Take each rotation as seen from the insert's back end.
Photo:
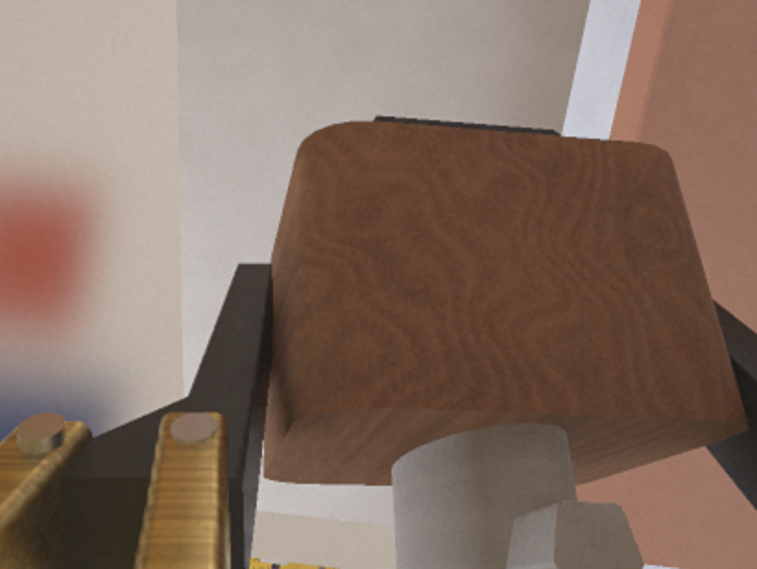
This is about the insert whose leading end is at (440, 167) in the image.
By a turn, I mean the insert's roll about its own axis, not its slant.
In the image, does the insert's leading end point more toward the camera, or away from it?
away

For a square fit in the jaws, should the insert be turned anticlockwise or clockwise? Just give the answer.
anticlockwise
